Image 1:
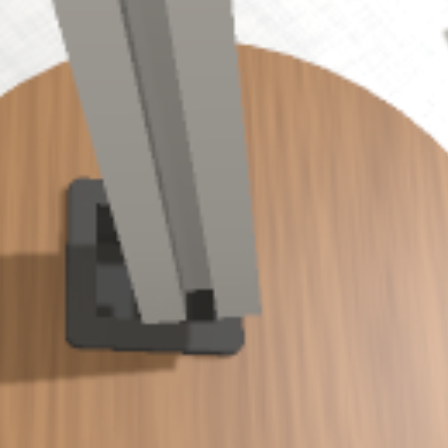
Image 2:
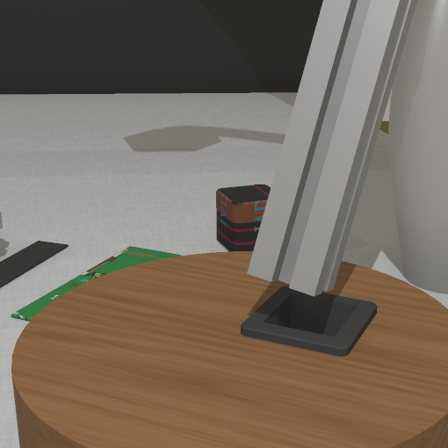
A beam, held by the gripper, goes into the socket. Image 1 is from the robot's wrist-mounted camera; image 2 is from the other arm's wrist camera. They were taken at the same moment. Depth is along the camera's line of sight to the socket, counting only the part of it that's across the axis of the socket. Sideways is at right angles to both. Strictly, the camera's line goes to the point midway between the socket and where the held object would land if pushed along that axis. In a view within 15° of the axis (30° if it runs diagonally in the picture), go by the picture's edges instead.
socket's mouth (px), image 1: (155, 262)
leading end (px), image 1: (198, 267)
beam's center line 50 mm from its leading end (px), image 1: (168, 100)
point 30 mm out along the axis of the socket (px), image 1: (190, 200)
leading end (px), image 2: (291, 281)
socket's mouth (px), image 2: (311, 313)
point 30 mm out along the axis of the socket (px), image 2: (315, 217)
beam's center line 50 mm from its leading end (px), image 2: (340, 110)
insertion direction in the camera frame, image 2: [-0.04, 0.94, 0.33]
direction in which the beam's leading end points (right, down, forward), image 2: [-0.28, 0.96, 0.09]
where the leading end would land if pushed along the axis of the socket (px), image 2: (290, 318)
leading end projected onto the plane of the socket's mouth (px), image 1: (184, 288)
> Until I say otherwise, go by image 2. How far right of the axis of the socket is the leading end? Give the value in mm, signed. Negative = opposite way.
-6.1
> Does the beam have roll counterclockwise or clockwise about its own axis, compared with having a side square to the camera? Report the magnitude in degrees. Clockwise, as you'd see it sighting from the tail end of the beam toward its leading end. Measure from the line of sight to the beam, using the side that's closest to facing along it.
clockwise, 16 deg
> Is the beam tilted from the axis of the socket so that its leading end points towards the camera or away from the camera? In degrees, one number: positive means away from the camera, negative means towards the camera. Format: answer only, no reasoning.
-13
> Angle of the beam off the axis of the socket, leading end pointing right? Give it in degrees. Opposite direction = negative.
-14
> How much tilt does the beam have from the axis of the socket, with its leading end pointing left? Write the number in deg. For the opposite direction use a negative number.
14
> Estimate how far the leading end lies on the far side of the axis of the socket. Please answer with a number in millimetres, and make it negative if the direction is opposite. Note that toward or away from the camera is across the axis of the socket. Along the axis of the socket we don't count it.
-3.4
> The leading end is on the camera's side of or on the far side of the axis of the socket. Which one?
camera's side
